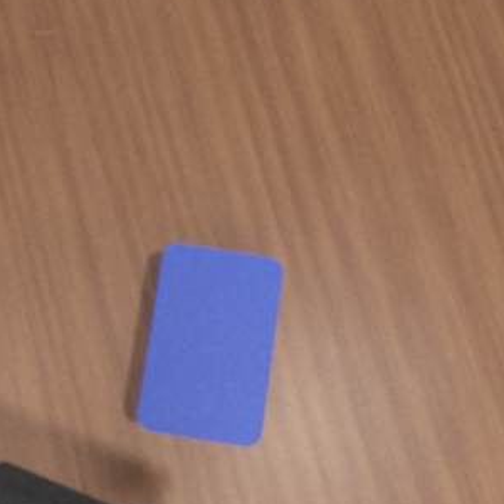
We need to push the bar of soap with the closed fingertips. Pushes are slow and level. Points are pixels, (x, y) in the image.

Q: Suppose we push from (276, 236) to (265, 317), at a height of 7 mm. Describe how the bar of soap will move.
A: It slides, and turns clockwise by about 15° (seen from above).
